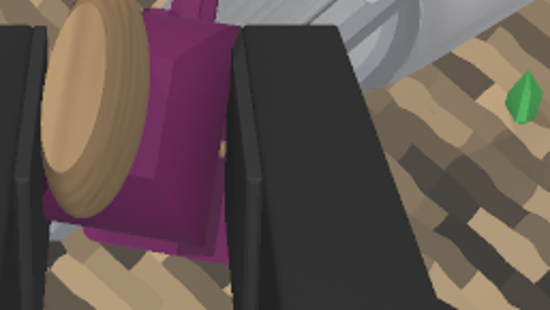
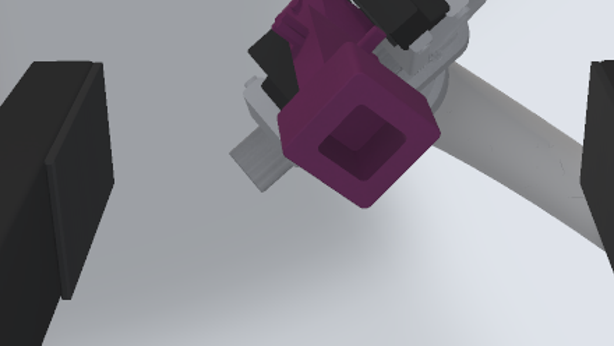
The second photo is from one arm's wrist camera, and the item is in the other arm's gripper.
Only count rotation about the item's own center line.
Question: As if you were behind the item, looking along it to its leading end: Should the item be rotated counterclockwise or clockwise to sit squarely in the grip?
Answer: Counterclockwise
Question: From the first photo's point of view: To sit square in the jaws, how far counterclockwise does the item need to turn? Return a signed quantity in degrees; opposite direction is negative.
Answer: 10
